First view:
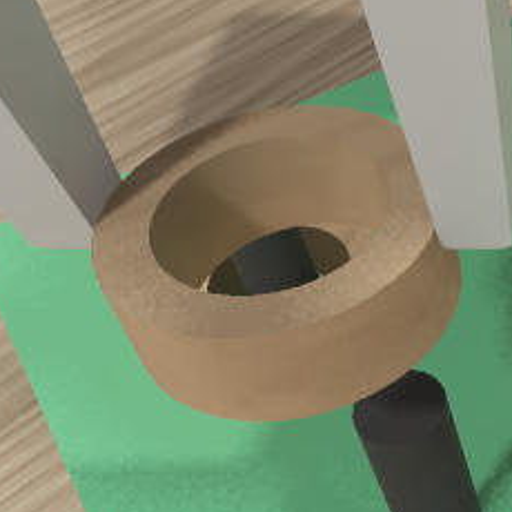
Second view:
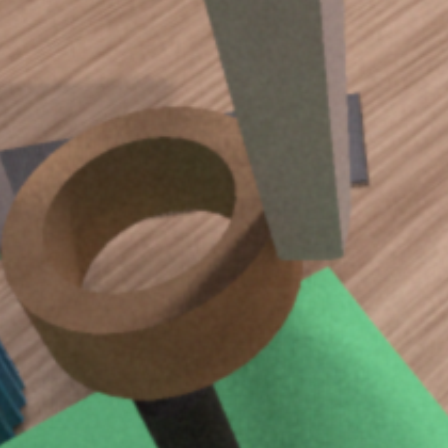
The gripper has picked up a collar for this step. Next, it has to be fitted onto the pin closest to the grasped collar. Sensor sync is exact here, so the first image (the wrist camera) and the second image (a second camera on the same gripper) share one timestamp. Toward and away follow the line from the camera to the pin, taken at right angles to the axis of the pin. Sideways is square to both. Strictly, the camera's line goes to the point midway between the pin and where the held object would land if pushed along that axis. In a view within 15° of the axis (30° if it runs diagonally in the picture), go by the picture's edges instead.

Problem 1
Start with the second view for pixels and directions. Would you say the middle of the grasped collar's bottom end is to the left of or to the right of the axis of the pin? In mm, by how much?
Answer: right, 3.8 mm
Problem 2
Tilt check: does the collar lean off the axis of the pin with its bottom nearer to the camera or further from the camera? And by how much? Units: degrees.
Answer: further, 1 deg
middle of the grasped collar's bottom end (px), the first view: (304, 297)
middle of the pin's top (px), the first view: (399, 406)
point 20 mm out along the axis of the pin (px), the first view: (346, 260)
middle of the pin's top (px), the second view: (168, 383)
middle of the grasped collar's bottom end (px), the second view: (168, 282)
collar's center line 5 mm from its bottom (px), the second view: (153, 247)
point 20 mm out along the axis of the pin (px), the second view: (109, 251)
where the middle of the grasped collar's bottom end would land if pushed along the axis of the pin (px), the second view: (209, 383)
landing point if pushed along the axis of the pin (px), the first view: (350, 407)
